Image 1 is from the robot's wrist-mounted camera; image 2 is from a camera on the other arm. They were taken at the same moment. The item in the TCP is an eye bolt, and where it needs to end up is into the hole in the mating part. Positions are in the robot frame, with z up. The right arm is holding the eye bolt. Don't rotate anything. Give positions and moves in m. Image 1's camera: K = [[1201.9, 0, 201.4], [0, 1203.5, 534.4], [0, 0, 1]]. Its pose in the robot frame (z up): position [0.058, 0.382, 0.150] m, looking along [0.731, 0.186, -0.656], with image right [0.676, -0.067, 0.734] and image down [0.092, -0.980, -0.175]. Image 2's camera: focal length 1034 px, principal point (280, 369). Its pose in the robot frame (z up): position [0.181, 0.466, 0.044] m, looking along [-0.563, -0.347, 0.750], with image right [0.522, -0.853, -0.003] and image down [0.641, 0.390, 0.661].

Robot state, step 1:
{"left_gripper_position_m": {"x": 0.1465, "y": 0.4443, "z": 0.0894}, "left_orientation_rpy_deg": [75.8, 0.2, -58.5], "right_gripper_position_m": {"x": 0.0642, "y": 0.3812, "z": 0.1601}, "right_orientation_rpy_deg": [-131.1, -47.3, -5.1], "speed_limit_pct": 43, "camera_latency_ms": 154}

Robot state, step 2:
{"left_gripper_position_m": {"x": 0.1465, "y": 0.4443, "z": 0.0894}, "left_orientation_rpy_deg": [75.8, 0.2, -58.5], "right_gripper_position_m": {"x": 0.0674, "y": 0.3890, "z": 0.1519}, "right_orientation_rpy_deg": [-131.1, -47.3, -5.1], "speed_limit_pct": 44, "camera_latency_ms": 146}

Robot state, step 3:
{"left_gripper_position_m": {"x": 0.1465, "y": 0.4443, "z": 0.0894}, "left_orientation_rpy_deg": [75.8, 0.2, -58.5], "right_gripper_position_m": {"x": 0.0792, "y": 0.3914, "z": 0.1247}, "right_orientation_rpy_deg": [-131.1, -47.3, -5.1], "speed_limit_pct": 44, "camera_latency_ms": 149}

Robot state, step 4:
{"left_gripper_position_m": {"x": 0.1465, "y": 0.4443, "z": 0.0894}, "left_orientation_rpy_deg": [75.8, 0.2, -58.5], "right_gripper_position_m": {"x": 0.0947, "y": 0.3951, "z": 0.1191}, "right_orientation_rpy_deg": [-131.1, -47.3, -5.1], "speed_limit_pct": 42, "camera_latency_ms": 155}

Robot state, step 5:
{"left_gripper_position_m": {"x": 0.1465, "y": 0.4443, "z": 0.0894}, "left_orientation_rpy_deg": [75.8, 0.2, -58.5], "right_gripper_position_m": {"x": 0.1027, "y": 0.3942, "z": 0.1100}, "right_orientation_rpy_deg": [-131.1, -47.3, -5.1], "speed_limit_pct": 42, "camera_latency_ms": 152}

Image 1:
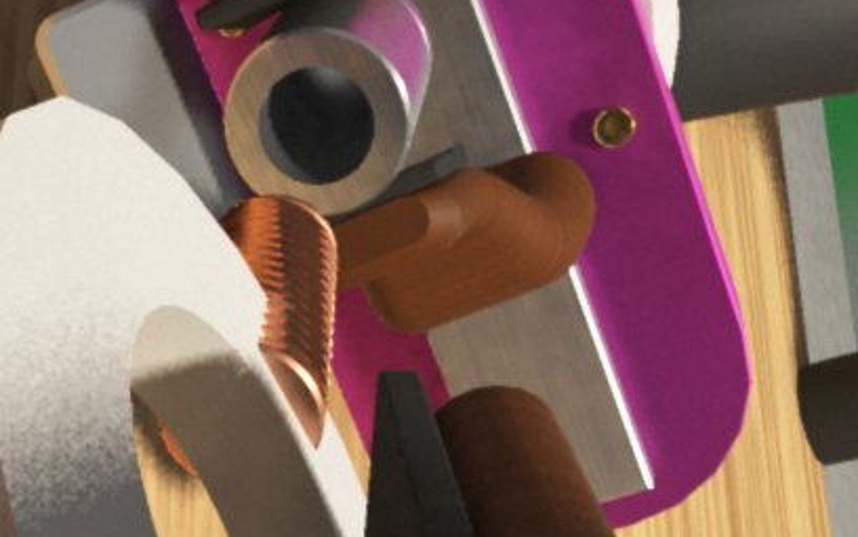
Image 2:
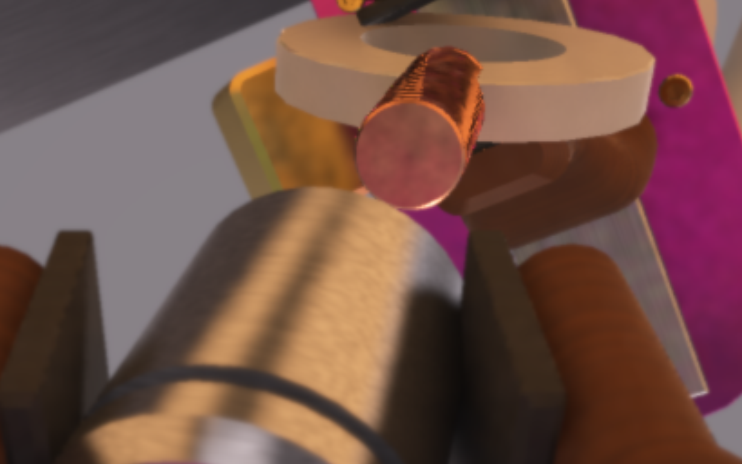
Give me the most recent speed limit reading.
42%
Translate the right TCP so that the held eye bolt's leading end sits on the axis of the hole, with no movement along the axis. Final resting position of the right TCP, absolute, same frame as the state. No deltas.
{"x": 0.1019, "y": 0.3945, "z": 0.1087}
